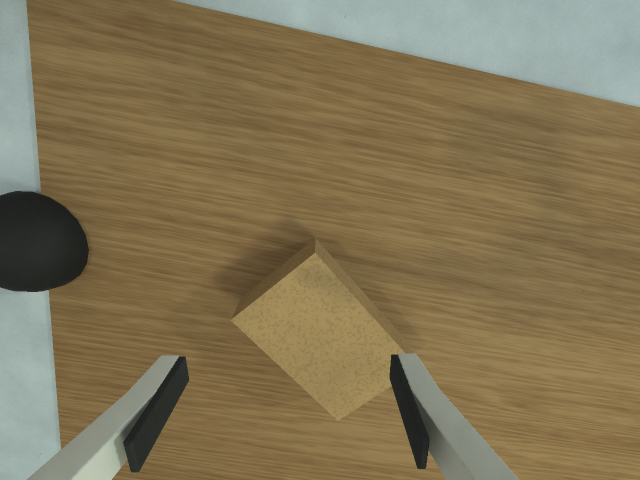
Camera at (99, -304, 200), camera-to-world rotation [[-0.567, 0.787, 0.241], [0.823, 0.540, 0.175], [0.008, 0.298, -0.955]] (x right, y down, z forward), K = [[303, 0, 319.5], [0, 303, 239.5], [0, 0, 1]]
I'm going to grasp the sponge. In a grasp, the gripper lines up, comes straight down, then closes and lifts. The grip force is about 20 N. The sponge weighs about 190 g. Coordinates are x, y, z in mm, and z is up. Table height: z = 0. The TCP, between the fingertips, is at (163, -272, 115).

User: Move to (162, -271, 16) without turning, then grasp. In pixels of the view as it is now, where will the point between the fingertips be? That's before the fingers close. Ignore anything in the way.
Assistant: (305, 259)

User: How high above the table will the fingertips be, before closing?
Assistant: 16 mm

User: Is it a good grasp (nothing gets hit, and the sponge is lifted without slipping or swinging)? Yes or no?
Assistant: No

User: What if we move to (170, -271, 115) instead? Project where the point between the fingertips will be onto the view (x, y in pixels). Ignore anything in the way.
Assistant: (279, 381)
